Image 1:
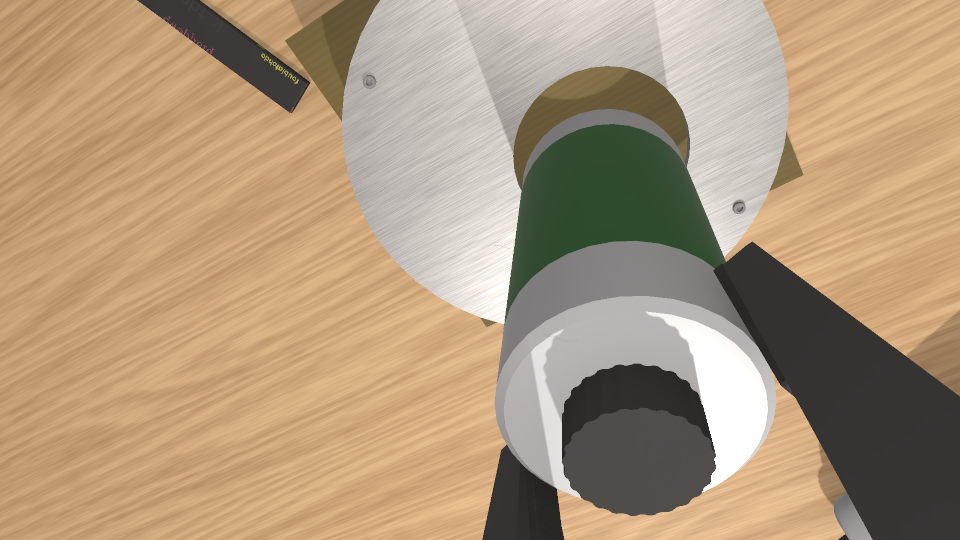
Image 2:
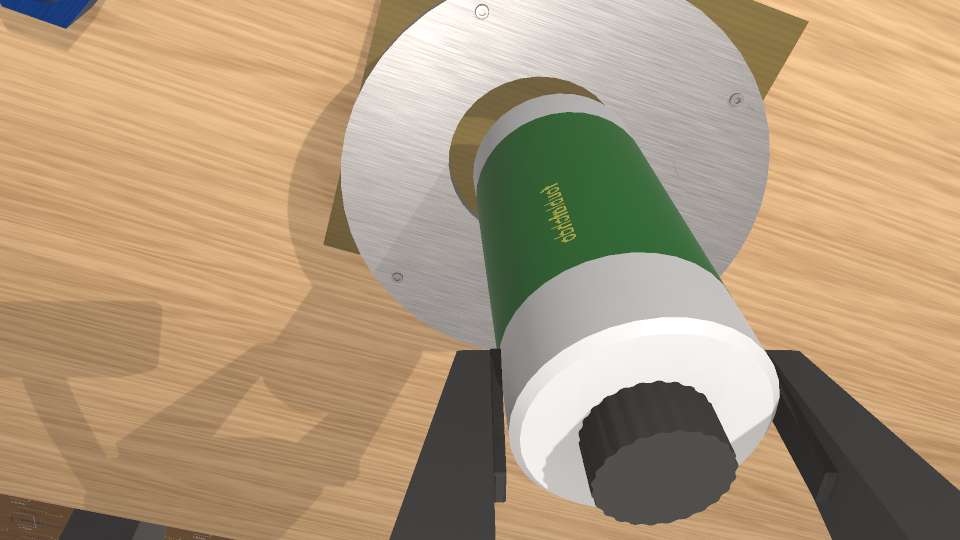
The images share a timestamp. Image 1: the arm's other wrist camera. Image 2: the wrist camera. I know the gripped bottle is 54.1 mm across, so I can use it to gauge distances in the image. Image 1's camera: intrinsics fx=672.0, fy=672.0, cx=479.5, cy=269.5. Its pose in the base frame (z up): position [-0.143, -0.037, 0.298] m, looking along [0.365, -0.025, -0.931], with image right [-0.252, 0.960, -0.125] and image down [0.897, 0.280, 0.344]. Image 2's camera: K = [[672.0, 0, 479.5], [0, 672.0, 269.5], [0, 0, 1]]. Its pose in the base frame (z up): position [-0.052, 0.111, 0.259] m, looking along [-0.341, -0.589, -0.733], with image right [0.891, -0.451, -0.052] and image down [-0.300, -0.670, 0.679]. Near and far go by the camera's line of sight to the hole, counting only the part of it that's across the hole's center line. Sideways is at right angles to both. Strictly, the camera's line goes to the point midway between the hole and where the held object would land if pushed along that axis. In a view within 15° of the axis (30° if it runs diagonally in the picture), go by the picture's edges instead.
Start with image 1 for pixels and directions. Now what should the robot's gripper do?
Swing the gripped bottle's back end 4° to the right, pivoting on its leading end. Move the gripped bottle 2.7 mm to the right and 5.4 mm toward the viewer. Then push it straight in.
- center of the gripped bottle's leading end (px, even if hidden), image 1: (602, 185)
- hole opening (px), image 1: (600, 155)
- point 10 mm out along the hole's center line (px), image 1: (604, 165)
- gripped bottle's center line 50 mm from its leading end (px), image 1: (611, 258)
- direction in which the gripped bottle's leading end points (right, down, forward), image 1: [0.11, -0.51, 0.86]
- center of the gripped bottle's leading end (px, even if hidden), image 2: (553, 169)
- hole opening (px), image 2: (535, 162)
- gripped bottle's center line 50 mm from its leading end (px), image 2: (583, 252)
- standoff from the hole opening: 13.3 mm
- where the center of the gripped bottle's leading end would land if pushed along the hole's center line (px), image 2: (550, 153)
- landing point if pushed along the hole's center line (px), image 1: (598, 171)
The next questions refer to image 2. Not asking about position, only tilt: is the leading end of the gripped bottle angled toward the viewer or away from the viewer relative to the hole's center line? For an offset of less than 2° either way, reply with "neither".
toward
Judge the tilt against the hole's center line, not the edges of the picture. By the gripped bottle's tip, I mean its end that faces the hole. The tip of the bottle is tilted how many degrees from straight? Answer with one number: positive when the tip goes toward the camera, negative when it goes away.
+3°
